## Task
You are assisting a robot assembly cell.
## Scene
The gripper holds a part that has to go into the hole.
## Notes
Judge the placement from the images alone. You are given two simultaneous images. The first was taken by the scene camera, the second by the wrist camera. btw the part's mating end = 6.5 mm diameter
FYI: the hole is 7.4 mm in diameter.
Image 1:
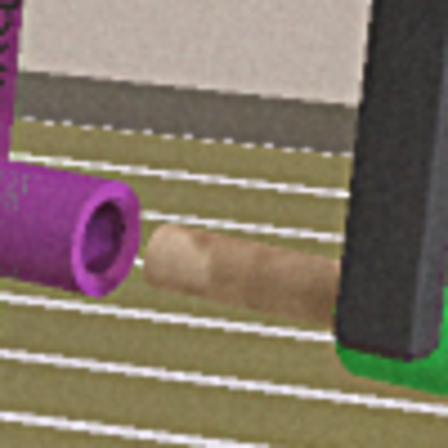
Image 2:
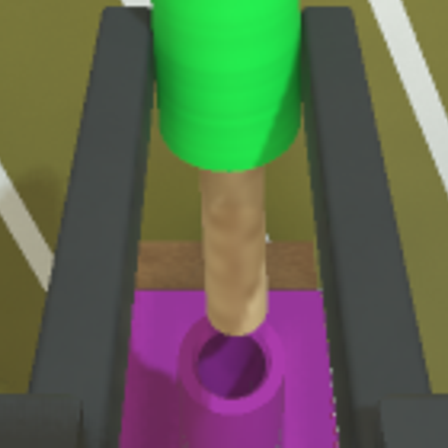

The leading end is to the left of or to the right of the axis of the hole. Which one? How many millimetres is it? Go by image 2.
right, 1 mm

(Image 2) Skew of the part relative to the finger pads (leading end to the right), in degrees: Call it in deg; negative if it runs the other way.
+2

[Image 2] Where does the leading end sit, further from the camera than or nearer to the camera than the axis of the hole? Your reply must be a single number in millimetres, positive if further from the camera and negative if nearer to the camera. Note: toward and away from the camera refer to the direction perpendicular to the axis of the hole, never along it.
0

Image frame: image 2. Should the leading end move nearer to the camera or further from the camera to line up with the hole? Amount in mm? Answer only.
0 mm

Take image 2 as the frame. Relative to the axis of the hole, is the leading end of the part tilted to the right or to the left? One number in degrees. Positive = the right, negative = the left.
+2
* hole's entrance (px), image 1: (107, 239)
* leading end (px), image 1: (162, 255)
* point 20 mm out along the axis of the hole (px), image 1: (276, 274)
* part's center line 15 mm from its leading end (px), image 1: (292, 285)
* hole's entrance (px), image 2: (231, 359)
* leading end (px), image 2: (236, 307)
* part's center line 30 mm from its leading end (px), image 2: (228, 67)
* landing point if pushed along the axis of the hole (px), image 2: (236, 356)
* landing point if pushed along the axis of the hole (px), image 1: (103, 243)
